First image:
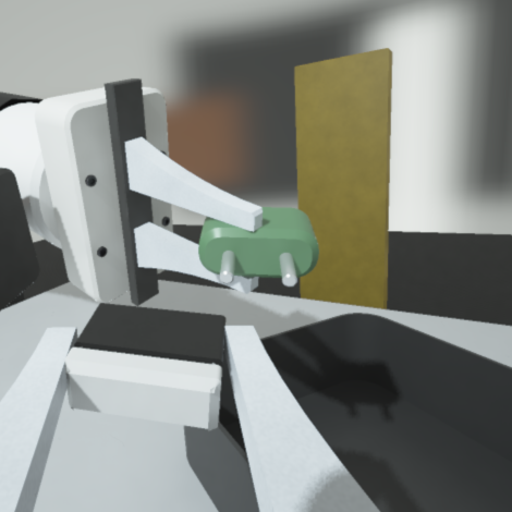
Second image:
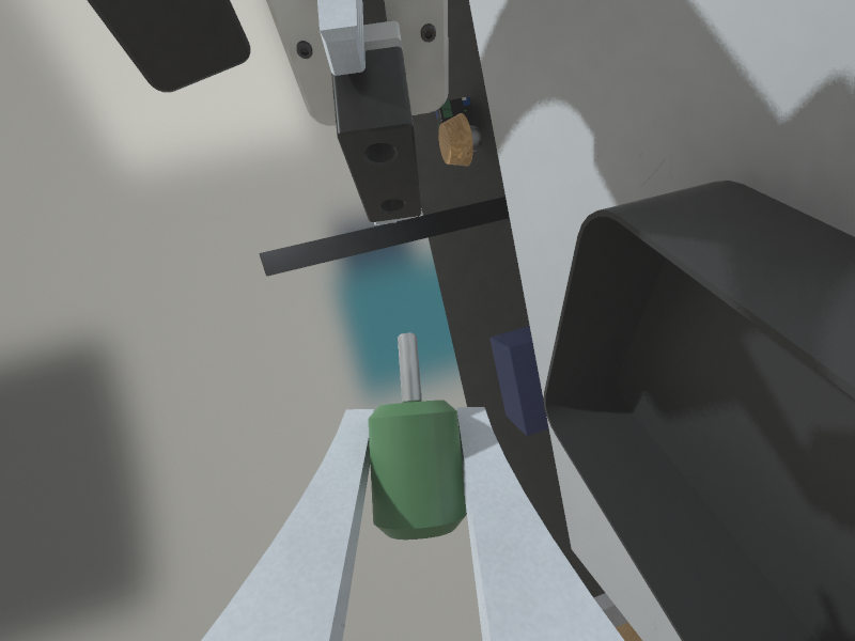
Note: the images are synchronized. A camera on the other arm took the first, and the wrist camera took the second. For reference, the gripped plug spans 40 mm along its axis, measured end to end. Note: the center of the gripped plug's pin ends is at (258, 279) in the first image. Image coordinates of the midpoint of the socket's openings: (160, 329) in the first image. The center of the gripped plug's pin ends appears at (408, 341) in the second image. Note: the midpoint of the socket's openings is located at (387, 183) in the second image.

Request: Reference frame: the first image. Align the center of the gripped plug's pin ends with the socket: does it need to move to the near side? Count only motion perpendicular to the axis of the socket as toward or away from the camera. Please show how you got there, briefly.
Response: The first image: tip at (258, 279), socket at (160, 329)
The second image: tip at (408, 341), socket at (387, 183)
Let g be the gap along the axis, d the offset away from the first image's camera, and s the offset to the right in the first image
s ≈ 24.6 mm
In the first image it looks 23.7 mm out along the axis: 0.61 g - 0.78 d + 0.15 s = 23.7
In the second image it looks 37.9 mm out along the axis: 0.84 g - 0.07 d + 0.53 s = 37.9
Solving: g = 29.4 mm, d = -2.7 mm
Final answer: No

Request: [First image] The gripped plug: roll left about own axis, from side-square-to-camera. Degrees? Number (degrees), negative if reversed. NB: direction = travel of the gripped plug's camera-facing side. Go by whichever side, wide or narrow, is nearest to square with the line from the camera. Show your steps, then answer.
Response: Across its tip, its midline runs from (220, 278) to (297, 281)
Square to the camera, that would run from (220, 280) to (297, 279)
So it's rolled about 5° right
Final answer: -5

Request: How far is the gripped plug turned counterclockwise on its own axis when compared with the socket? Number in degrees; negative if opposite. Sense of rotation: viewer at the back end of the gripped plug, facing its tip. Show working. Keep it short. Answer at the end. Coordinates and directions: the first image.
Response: Across its tip, its midline runs from (220, 278) to (297, 281)
Matched to the socket, that would run from (220, 276) to (297, 283)
So it's rolled about 3° clockwise
Final answer: -3

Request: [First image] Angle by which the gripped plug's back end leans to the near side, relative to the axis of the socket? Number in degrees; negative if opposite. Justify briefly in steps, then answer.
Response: Tip at (258, 279)
30 mm back along its center line: (256, 238)
If it were straight, that would be at (255, 241)
The difference has a component of 3.3 px to the near side
At about 2.47 px/mm, that's 3.3 / 2.47 = 1.3 mm
Its back end leans asin(1.3 / 30) = 2° that way, so its tip points to the far side
Final answer: 2

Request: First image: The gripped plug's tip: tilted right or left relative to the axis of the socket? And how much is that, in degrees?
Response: 0°

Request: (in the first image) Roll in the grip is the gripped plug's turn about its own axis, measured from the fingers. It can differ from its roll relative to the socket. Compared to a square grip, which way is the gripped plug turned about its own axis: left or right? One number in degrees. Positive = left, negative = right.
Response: 0
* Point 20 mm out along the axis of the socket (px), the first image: (173, 290)
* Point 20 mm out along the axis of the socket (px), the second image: (398, 274)
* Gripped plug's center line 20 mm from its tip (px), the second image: (414, 423)
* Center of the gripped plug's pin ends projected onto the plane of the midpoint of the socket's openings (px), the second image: (395, 235)
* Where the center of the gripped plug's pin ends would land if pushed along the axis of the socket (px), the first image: (261, 337)

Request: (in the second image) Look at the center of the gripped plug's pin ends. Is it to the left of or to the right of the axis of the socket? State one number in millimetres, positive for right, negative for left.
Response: 0.5

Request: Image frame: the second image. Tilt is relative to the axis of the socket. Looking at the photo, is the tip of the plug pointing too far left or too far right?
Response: It's pointing too far right.

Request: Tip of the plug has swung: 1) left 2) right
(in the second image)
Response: 2
